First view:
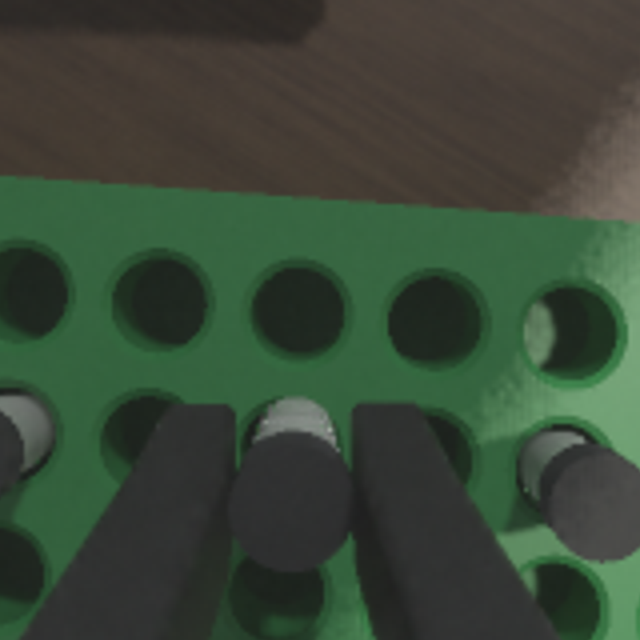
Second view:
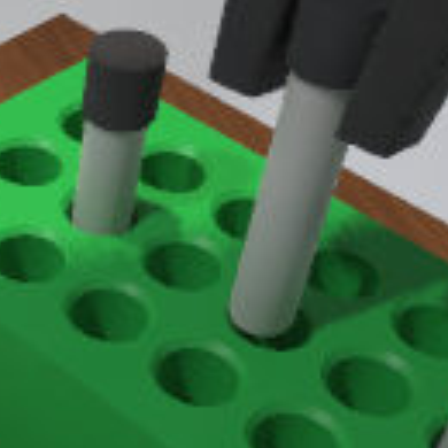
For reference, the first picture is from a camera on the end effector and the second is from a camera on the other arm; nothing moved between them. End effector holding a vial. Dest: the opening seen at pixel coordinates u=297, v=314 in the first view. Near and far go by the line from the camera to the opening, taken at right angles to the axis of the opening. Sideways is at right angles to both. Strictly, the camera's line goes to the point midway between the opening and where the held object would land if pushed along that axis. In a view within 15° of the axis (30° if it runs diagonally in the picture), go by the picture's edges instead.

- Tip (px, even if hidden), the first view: (295, 435)
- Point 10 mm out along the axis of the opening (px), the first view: (295, 317)
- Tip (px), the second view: (259, 316)
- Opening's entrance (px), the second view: (199, 371)
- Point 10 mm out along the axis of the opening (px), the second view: (212, 320)
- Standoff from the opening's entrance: 1.1 mm
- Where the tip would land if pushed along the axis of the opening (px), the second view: (258, 322)
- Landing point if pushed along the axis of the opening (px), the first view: (295, 434)
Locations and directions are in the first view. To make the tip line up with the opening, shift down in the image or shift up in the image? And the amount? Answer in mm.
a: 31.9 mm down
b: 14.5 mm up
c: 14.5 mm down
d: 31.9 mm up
b
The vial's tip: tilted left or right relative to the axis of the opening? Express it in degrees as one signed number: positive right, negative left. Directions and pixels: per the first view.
-0.8
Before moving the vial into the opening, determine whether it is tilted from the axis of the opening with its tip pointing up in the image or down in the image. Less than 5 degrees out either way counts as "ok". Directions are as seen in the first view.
ok
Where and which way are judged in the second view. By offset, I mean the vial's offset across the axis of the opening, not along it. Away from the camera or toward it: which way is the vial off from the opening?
away
